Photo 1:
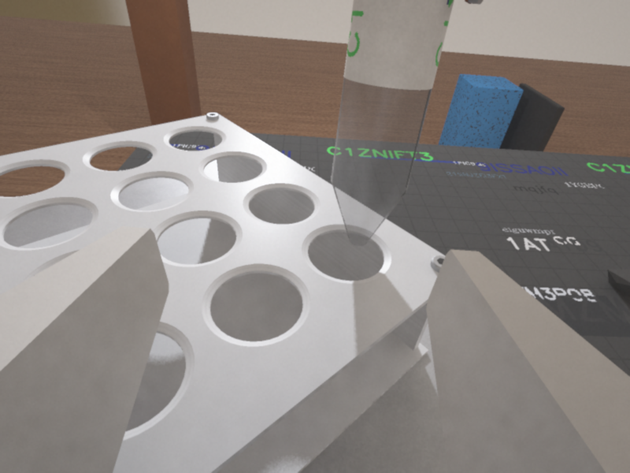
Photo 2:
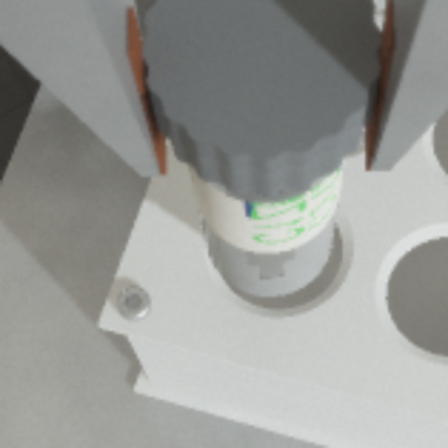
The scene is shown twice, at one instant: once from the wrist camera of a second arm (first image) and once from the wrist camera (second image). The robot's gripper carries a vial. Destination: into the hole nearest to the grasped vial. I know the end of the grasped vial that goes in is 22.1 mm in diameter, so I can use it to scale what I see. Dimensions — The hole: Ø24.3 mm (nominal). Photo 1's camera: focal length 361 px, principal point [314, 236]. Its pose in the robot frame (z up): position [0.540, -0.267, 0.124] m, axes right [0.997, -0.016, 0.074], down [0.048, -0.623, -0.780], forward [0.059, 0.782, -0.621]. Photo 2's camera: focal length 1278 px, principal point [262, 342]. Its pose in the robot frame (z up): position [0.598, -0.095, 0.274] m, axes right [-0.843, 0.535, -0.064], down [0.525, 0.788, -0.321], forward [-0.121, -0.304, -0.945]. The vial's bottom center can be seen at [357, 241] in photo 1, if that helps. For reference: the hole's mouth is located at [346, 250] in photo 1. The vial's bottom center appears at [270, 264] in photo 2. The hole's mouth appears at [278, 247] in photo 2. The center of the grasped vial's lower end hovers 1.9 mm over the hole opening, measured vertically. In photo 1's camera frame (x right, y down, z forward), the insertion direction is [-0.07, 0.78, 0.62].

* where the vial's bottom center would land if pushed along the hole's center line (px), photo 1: [356, 245]
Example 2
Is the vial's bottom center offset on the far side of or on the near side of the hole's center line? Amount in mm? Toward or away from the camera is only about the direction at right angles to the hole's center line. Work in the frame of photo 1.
3.4 mm to the far side
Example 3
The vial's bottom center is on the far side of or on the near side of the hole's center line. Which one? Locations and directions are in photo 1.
far side
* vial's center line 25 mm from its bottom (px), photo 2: [268, 225]
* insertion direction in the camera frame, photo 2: [0.06, 0.32, 0.94]
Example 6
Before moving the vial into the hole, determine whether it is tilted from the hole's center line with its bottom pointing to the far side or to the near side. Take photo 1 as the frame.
near side
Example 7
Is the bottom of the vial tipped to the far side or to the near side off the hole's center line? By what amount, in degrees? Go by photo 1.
7.6 degrees to the near side
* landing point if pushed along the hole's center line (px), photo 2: [270, 268]
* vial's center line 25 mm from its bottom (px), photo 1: [371, 166]
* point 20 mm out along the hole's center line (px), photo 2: [273, 202]
